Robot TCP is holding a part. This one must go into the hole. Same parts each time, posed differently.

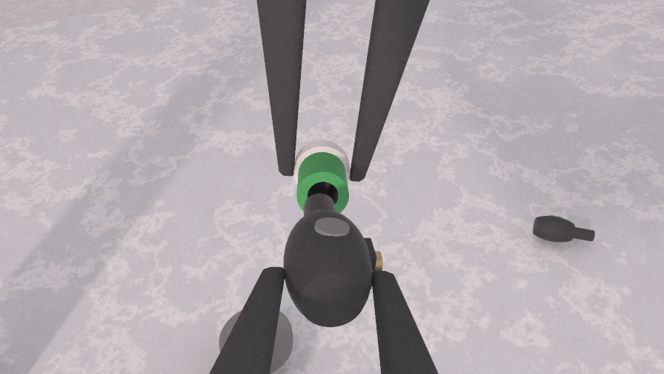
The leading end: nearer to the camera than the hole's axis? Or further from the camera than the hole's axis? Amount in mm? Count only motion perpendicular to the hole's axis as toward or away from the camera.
further, 1 mm
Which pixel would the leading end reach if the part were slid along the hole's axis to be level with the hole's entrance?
[318, 198]

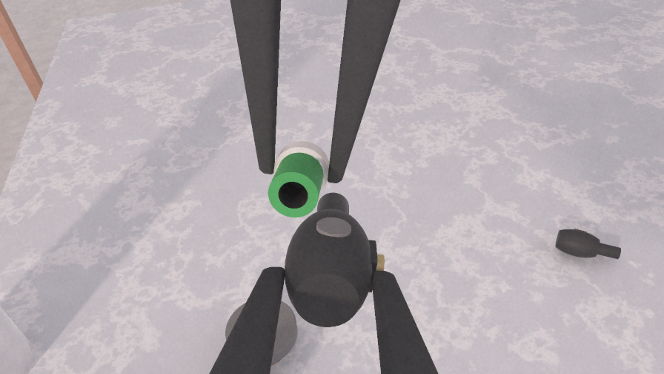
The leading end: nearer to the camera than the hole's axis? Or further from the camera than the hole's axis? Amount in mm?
nearer, 5 mm
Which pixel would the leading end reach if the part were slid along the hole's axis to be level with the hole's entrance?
[335, 192]

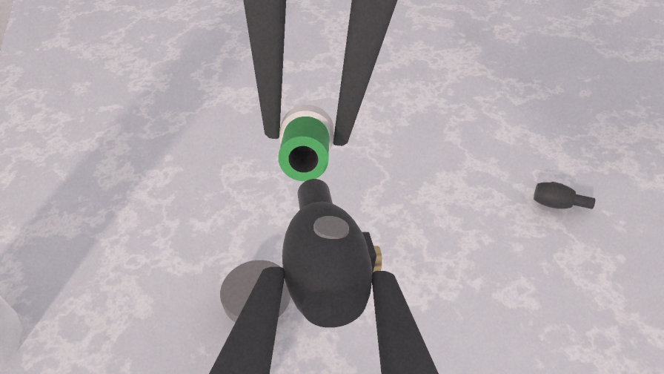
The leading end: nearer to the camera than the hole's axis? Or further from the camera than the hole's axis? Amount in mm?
further, 1 mm
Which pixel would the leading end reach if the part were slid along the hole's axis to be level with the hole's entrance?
[315, 164]

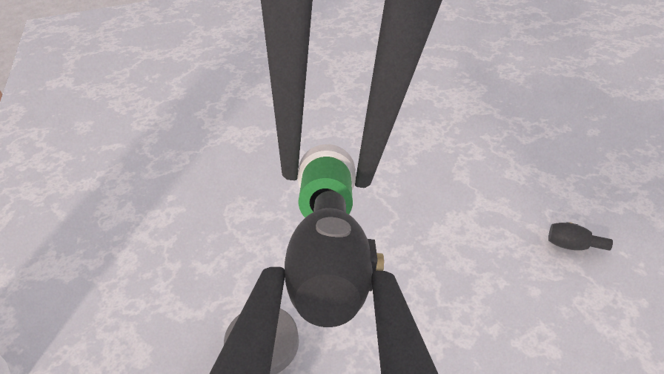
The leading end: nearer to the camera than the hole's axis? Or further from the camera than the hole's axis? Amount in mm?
0 mm
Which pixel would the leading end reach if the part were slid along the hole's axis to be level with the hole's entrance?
[330, 204]

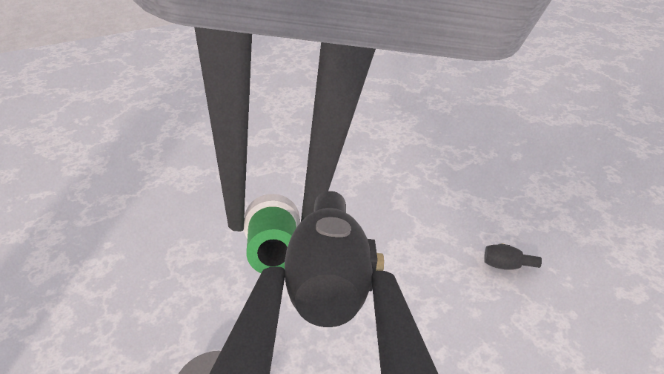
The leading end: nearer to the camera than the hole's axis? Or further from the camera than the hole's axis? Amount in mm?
nearer, 13 mm
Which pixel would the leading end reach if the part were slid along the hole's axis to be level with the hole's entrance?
[329, 203]

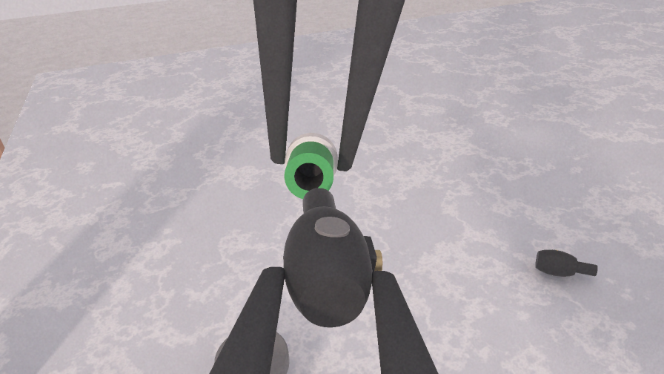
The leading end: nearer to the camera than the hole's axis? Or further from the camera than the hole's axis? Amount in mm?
further, 2 mm
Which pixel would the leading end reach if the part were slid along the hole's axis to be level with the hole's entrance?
[319, 183]
